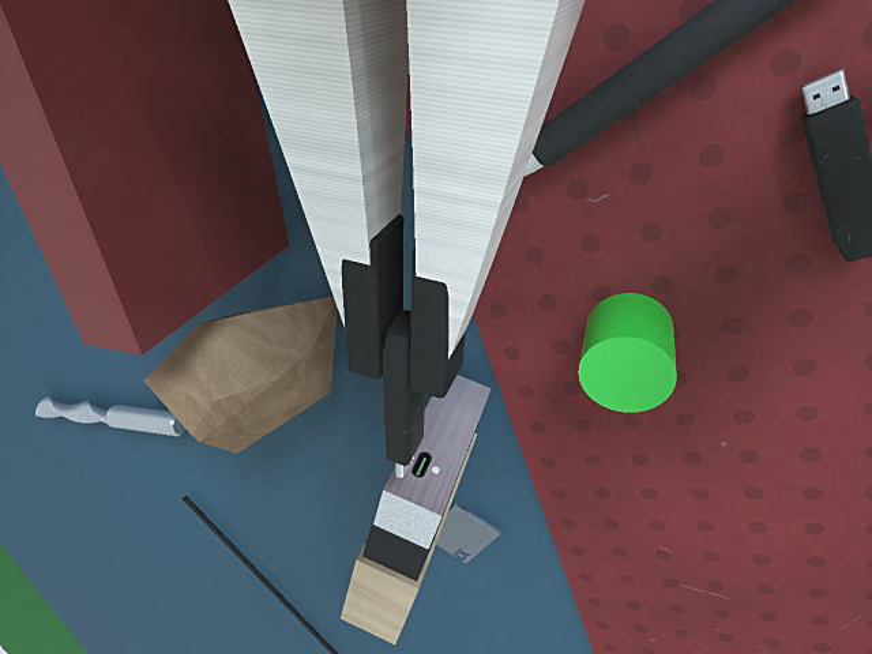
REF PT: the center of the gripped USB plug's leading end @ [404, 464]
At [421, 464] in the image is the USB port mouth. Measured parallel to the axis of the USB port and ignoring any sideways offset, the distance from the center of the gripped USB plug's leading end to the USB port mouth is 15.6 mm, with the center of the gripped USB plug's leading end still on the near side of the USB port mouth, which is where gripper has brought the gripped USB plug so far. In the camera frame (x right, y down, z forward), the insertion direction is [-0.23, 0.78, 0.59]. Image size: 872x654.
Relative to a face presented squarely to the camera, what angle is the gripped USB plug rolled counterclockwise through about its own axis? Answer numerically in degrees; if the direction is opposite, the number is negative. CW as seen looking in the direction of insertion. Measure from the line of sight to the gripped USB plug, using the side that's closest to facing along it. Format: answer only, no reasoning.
-24

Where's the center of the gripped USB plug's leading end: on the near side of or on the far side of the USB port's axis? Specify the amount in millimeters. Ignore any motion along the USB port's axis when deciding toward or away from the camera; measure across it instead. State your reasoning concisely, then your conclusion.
Tip at [404, 464], USB port at [421, 464]
Gap along the axis ≈ 15.6 mm
Pushed straight in, it lands at [393, 501]
Its miss has a component of 44.1 px to the near side
Scale that way ≈ 2.98 px/mm
Offset = 44.1 / 2.98 = 14.8 mm
=> 14.8 mm to the near side

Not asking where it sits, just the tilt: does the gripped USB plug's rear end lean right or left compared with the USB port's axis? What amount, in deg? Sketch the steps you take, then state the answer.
Tip at [404, 464]
30 mm back along its center line: [405, 380]
If it were straight, that would be at [431, 377]
The difference has a component of 24.1 px left
At about 4.67 px/mm, that's 24.1 / 4.67 = 5.2 mm
Its rear end leans asin(5.2 / 30) = 10° that way, so its tip points right
=> 10° left

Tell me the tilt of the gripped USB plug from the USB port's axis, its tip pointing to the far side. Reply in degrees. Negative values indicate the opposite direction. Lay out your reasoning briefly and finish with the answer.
Tip at [404, 464]
30 mm back along its center line: [405, 380]
If it were straight, that would be at [431, 377]
The difference has a component of 9.2 px to the near side
At about 3.14 px/mm, that's 9.2 / 3.14 = 2.9 mm
Its rear end leans asin(2.9 / 30) = 6° that way, so its tip points to the far side
=> 6

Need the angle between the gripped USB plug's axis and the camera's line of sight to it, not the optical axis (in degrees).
35

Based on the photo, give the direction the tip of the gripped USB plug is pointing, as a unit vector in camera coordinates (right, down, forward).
[-0.04, 0.76, 0.65]

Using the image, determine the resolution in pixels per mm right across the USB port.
3.5

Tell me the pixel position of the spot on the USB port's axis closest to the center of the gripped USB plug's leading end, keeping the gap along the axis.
[434, 428]

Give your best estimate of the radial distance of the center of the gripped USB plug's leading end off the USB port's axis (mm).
15.4
